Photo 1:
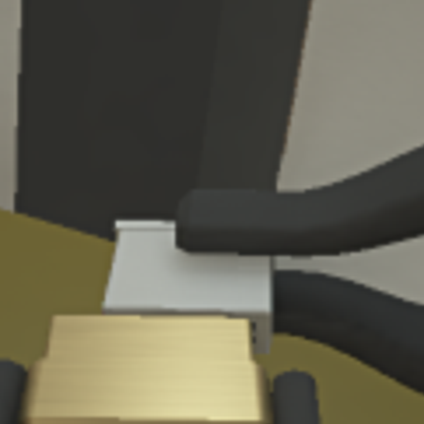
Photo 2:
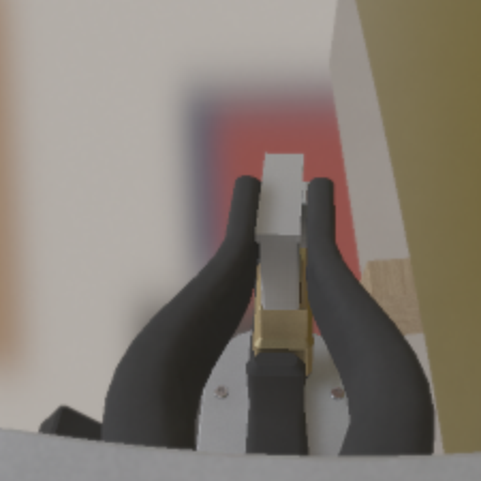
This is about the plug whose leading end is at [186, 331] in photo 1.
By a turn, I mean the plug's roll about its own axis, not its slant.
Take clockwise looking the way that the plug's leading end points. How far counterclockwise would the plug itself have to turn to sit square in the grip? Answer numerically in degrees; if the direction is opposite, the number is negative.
0
